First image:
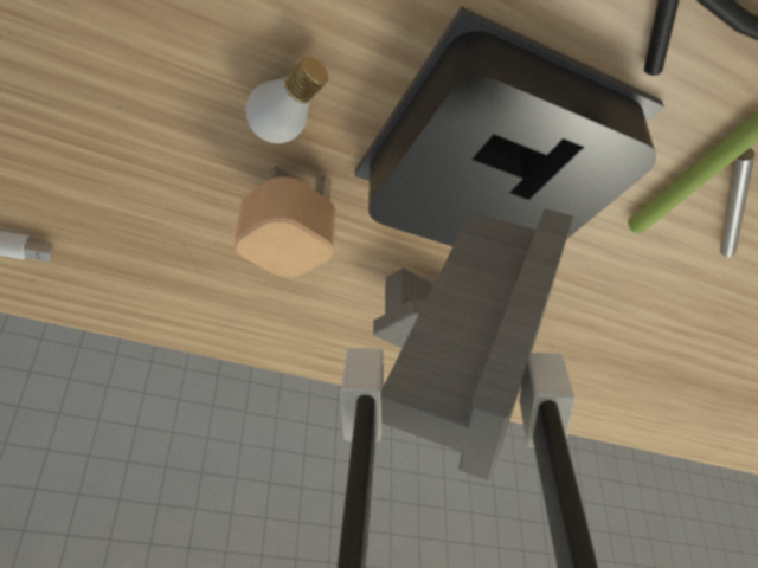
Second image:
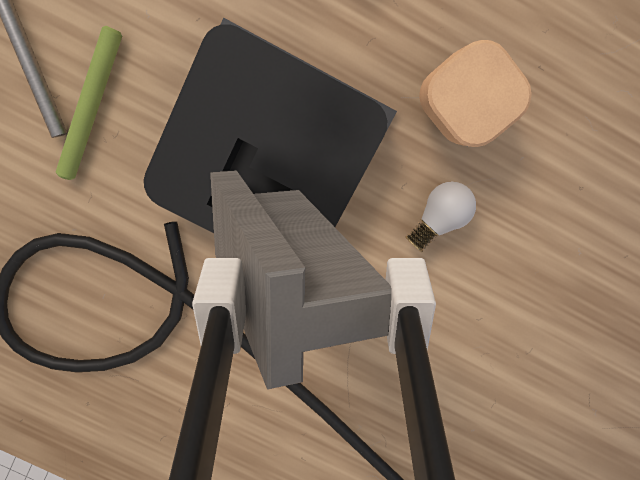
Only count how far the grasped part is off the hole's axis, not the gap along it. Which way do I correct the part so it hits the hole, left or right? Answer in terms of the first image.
right
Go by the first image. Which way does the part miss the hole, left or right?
left
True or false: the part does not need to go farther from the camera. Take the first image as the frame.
False
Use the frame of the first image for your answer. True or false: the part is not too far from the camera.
True
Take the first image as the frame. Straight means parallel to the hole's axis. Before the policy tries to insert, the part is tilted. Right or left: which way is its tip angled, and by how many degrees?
Right, 18 degrees
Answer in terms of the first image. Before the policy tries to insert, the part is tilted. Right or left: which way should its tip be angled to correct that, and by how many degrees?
Left, 18 degrees
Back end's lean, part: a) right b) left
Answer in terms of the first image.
b
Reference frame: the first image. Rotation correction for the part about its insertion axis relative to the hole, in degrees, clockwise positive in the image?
+27
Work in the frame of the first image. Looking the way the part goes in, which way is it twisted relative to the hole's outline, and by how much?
Counterclockwise, 27°
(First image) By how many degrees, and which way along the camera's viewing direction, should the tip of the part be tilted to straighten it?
16° toward the camera
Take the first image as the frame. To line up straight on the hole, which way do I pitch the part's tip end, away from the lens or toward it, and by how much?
Toward the lens, 16°
